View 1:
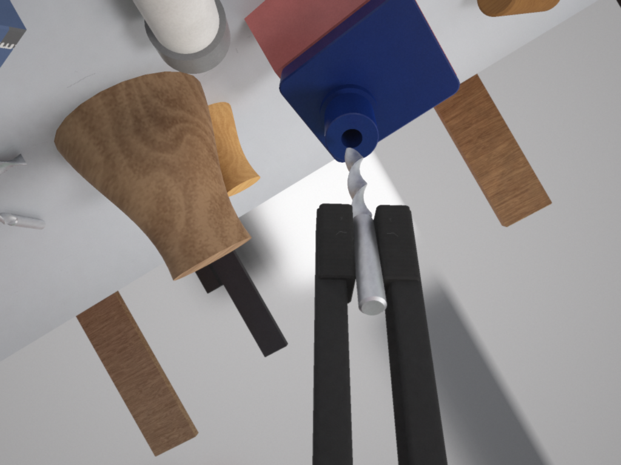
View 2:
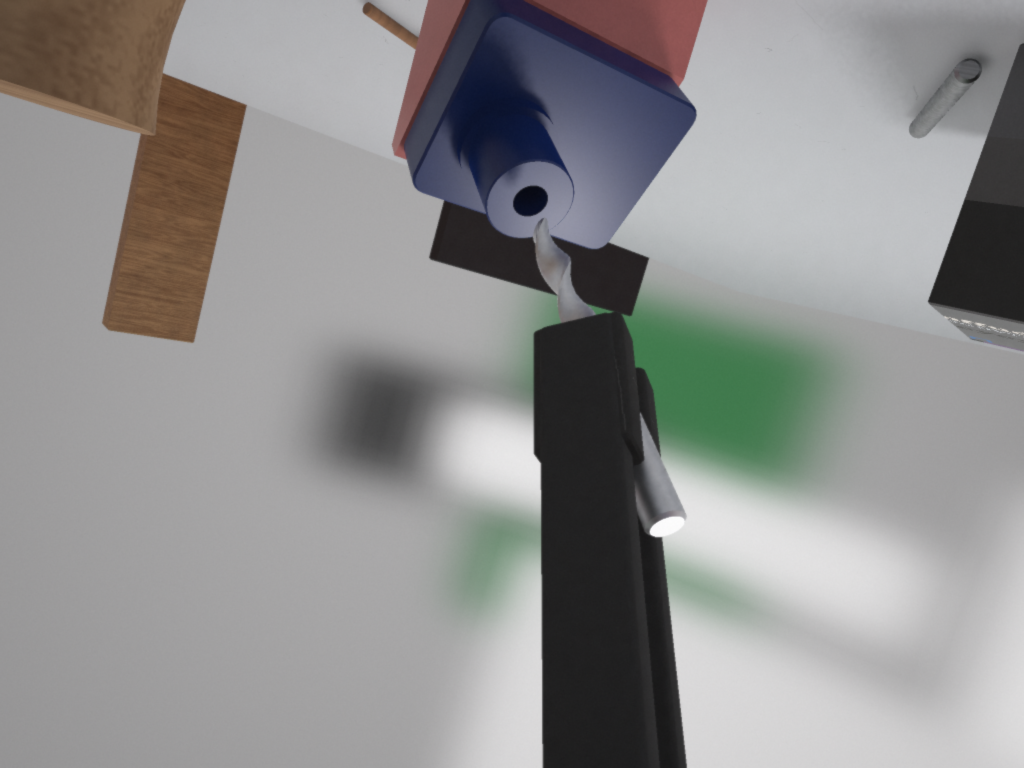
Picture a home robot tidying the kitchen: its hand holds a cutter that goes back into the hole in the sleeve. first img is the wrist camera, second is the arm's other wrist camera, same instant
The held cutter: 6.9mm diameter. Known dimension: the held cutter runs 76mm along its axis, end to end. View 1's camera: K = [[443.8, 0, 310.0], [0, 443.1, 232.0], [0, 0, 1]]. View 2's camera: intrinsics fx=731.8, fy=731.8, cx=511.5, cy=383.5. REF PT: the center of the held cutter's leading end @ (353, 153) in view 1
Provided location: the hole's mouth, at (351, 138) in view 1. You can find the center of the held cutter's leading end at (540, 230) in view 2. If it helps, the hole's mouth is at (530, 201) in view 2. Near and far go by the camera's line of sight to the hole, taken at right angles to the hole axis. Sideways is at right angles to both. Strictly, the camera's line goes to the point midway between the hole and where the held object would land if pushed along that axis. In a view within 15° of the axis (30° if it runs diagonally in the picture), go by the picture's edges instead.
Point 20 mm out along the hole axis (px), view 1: (355, 164)
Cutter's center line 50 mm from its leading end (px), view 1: (364, 239)
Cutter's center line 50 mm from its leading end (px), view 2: (613, 401)
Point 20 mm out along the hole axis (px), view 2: (553, 255)
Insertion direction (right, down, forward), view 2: [-0.23, -0.73, 0.64]
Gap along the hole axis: 11 mm
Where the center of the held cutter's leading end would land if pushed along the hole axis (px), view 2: (528, 202)
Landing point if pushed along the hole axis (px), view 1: (351, 139)
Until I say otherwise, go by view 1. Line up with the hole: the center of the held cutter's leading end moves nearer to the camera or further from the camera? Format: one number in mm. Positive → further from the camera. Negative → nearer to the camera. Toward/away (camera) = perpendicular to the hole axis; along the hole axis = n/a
-1
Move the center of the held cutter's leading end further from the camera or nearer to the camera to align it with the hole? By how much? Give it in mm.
Nearer, 1 mm
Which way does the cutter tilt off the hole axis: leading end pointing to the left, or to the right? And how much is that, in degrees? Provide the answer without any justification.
0°
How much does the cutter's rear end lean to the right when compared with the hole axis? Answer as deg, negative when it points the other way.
0
